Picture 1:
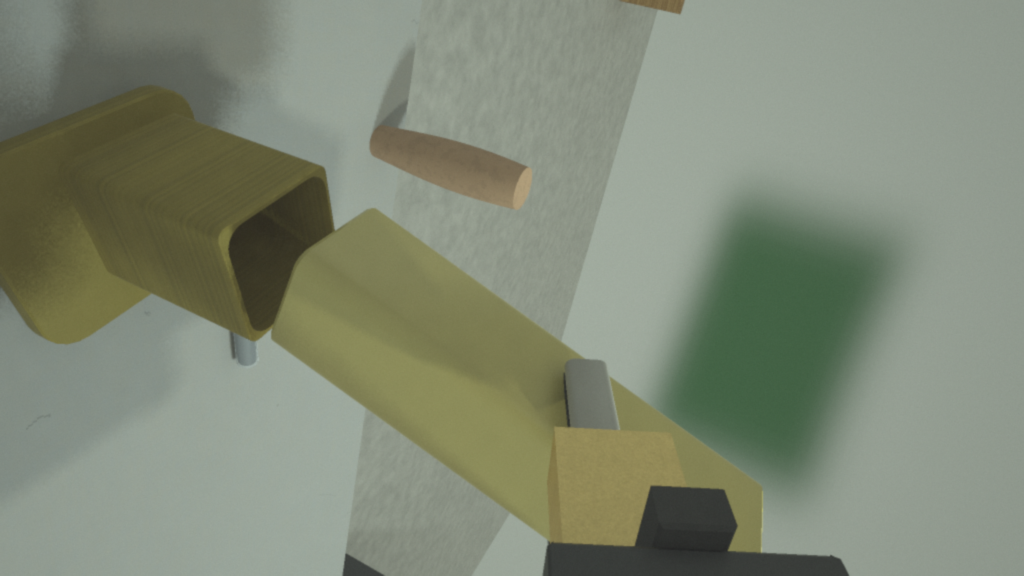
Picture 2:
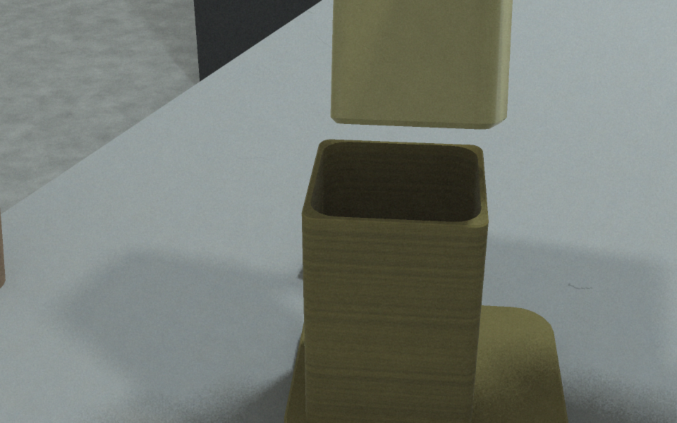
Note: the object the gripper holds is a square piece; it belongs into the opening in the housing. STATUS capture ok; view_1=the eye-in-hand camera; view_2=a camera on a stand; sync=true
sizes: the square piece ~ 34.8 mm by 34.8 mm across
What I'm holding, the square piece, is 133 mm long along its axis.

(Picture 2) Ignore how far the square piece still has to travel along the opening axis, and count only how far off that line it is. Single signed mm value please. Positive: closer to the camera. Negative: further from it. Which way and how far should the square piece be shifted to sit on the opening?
-4.9
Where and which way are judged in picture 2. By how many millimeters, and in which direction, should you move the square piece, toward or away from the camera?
4.9 mm away from the camera
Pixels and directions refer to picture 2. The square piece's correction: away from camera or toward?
Away from the camera.
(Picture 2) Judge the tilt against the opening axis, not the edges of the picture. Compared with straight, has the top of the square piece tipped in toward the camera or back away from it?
It has tipped 21 degrees back away from the camera.
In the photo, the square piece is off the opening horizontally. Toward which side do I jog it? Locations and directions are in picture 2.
The left side
